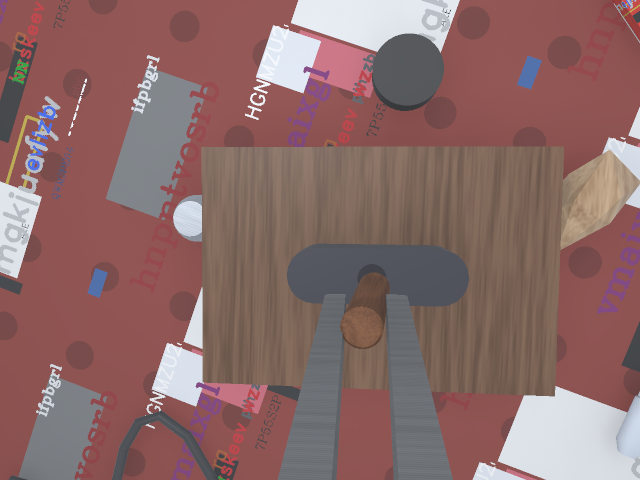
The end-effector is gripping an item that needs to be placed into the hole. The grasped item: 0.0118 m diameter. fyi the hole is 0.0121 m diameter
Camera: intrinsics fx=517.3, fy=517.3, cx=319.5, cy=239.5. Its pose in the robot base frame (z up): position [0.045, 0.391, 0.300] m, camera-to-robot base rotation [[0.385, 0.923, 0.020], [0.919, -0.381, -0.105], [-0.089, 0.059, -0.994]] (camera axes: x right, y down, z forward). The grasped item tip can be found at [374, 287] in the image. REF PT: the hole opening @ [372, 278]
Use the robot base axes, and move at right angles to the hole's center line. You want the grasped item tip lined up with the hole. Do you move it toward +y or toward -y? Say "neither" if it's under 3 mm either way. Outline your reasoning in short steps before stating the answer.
Move to the right ≈ -0.6 mm, along [0.39, 0.92, 0.00]
Move toward the bottom of the picture ≈ -0.4 mm, along [0.92, -0.39, 0.00]
y: -0.6 × 0.92 + -0.4 × -0.39 = -0.4 mm
Final answer: neither
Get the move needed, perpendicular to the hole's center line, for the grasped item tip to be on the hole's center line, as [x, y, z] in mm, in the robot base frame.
[-0.6, -0.3, 0.0]
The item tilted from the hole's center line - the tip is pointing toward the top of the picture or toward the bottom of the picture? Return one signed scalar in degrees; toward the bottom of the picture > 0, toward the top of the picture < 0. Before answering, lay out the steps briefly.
Tip at [374, 287]
50 mm back along its center line: [362, 324]
If it were straight, that would be at [376, 314]
The difference has a component of 9.6 px toward the bottom of the picture
At about 3.56 px/mm, that's 9.6 / 3.56 = 2.7 mm
Its back end leans asin(2.7 / 50) = 3° that way, so its tip points toward the top of the picture
Final answer: -3
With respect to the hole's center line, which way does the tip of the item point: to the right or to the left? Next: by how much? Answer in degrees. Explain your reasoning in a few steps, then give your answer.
Tip at [374, 287]
50 mm back along its center line: [362, 324]
If it were straight, that would be at [376, 314]
The difference has a component of 13.9 px to the left
At about 3.61 px/mm, that's 13.9 / 3.61 = 3.9 mm
Its back end leans asin(3.9 / 50) = 4° that way, so its tip points to the right
Final answer: 4 degrees right
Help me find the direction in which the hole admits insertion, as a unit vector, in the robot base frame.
[0.00, 0.00, -1.00]
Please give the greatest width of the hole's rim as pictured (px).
29
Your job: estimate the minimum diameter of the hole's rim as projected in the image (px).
29
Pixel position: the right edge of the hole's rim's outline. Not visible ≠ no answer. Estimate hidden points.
[386, 278]
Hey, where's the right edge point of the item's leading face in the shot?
[388, 288]
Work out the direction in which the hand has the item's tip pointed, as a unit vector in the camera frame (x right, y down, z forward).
[0.16, -0.11, 0.98]
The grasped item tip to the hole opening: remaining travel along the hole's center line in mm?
Unclear when looking along the axis: about 5 to 27 mm. A look from the side would settle it.
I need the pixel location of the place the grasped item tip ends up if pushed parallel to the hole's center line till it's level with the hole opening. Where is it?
[373, 279]
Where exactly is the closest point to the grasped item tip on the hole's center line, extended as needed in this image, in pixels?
[372, 286]
